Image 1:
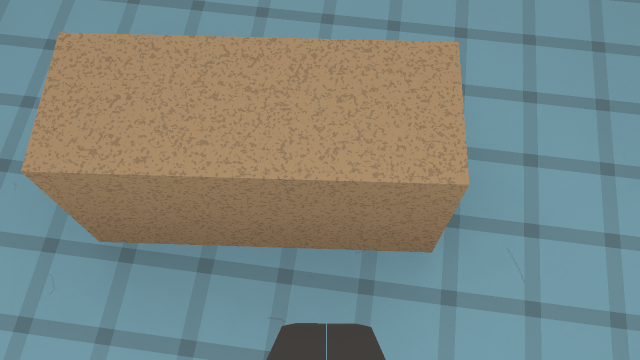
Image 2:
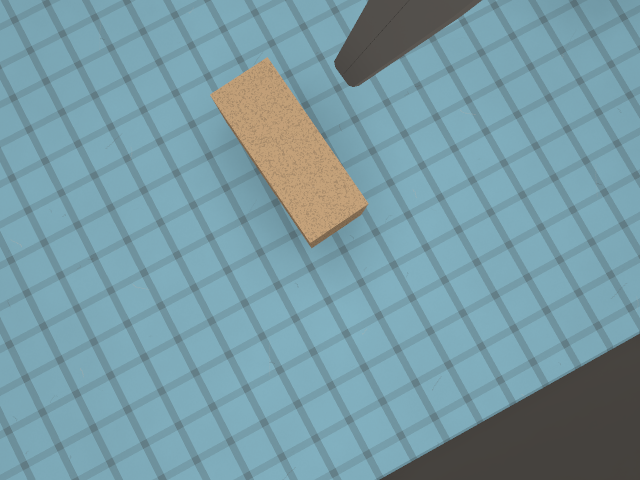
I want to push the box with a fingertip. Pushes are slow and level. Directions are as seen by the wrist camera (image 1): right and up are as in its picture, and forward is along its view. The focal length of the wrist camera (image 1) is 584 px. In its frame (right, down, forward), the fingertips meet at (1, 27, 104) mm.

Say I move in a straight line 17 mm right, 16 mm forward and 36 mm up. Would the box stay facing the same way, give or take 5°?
No

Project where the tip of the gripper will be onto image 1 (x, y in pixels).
(408, 135)

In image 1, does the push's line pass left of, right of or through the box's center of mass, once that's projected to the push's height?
Right of it

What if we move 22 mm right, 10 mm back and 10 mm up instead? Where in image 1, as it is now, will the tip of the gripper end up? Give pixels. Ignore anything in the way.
(466, 286)

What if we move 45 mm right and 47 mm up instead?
(581, 70)

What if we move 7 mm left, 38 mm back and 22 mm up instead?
(270, 224)

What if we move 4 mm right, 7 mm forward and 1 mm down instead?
(349, 331)
